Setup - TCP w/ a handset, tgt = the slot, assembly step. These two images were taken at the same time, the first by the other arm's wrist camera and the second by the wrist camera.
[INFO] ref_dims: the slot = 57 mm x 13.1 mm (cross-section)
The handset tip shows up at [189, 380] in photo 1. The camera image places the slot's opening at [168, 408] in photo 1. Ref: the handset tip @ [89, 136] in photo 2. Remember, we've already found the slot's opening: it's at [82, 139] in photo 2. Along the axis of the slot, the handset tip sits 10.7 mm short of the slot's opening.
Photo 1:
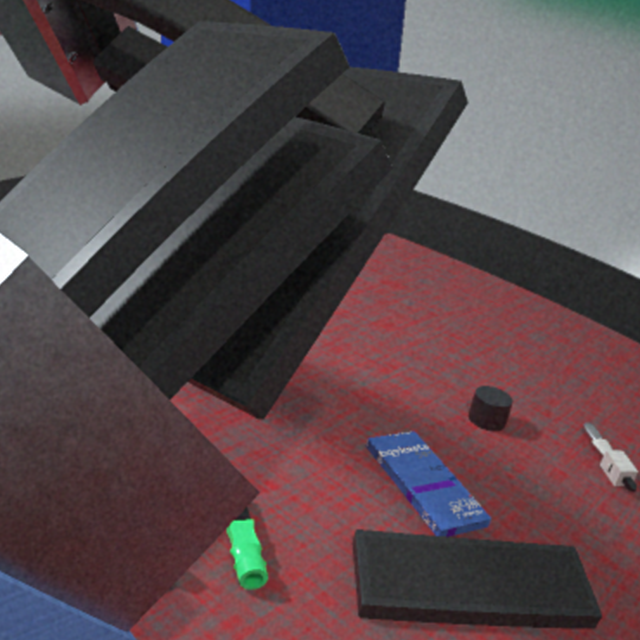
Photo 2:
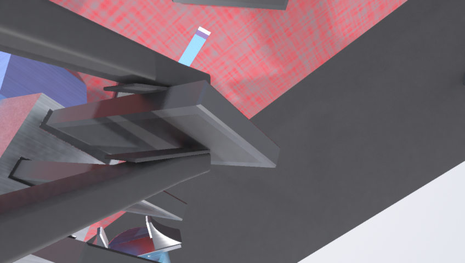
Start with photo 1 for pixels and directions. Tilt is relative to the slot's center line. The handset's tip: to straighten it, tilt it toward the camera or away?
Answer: Away, by 3°.

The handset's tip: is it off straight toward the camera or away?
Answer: Toward, by 3°.

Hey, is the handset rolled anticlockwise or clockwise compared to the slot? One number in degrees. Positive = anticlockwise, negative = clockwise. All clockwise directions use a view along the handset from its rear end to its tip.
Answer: 2

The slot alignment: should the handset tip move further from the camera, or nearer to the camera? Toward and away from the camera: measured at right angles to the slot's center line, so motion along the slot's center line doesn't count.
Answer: Nearer

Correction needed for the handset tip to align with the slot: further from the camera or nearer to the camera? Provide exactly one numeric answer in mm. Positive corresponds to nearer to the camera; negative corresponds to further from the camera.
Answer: 2.5

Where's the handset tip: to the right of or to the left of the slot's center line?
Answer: Left

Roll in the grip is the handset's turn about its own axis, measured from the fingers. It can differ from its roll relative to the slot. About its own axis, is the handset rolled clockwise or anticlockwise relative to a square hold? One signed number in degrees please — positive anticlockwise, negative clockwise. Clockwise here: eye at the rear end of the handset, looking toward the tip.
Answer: -29

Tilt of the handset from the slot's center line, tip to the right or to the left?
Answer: Right

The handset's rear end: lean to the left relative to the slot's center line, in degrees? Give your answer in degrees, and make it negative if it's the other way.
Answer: 9
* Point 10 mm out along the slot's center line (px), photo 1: [191, 384]
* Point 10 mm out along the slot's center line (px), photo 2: [90, 139]
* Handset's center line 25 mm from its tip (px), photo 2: [107, 135]
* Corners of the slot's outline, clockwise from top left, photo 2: [50, 109], [115, 149], [108, 165], [39, 127]
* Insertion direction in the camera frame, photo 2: [-0.87, 0.02, 0.50]
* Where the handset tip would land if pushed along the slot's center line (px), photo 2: [79, 136]
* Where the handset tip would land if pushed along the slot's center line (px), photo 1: [165, 406]

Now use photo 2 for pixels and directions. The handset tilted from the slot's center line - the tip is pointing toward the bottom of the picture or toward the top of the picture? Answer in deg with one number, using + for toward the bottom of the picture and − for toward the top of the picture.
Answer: 1
